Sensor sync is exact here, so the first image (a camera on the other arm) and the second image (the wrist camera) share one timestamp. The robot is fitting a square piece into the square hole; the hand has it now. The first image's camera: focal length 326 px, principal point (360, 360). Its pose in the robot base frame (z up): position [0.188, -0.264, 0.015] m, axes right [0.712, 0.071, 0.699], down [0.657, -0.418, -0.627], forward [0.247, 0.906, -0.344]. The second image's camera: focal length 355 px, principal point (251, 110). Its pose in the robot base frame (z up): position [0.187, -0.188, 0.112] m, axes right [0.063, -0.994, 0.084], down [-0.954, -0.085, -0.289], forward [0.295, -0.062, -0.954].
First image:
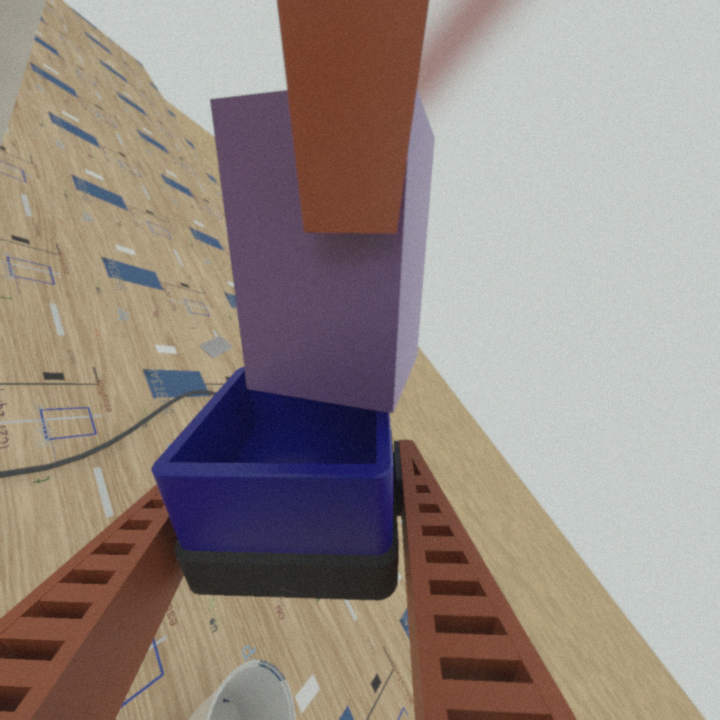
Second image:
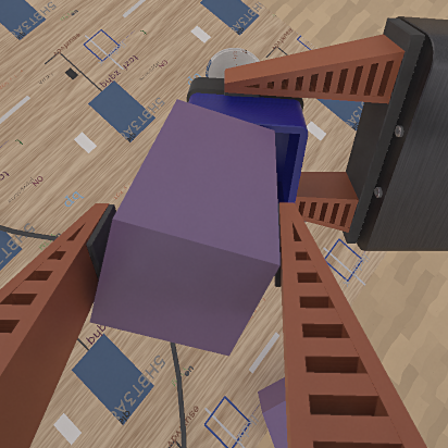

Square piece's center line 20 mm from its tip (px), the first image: (342, 298)
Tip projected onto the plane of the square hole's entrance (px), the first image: (343, 382)
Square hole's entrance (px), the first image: (294, 405)
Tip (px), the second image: (212, 155)
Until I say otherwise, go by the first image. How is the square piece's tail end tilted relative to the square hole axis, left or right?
Right
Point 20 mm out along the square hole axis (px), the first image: (284, 330)
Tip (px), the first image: (342, 370)
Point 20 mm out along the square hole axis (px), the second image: (241, 210)
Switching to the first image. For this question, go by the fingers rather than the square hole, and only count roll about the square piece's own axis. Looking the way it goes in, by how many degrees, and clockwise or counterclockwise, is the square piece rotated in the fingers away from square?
It's rotated 21° clockwise away from square.
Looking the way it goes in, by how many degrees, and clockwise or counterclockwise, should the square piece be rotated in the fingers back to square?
It should be rotated 21° counterclockwise back to square.
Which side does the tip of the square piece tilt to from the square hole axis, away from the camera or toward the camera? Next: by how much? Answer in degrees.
3° toward
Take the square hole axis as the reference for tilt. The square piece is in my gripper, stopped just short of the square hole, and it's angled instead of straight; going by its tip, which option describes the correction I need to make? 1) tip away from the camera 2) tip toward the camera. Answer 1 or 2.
1
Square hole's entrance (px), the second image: (241, 173)
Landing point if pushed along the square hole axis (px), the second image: (213, 149)
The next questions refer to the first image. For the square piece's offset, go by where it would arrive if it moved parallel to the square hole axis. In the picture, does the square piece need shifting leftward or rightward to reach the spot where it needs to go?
It needs shifting leftward.
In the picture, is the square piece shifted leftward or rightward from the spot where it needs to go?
It's shifted rightward.
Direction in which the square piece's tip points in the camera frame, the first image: [-0.01, 0.93, 0.37]
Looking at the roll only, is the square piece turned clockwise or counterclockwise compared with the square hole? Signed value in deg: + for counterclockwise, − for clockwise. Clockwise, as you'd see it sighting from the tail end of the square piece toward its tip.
-14
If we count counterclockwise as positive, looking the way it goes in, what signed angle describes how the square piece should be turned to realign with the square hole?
14°
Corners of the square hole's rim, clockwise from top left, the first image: (244, 369), (376, 368), (376, 464), (167, 462)
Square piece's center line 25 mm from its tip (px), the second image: (201, 199)
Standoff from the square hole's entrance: 3.9 mm
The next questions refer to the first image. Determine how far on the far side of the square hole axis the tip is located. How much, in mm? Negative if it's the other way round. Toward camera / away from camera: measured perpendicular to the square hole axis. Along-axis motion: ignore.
9.3
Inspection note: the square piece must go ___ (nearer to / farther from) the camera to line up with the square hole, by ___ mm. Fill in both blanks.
Nearer to, 9.3 mm
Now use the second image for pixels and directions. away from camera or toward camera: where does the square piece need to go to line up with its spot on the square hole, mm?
away from camera, 11.2 mm
